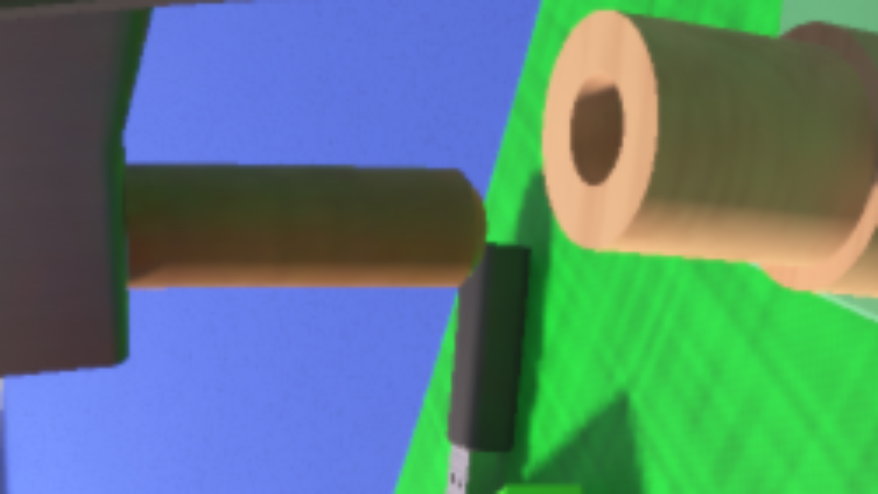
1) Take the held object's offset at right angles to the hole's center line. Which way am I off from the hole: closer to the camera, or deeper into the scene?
Closer to the camera.

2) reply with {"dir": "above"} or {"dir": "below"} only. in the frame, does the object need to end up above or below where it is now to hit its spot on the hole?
{"dir": "above"}

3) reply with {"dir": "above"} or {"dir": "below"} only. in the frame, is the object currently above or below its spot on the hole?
{"dir": "below"}

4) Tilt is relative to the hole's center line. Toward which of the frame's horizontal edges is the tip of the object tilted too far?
Toward the top edge
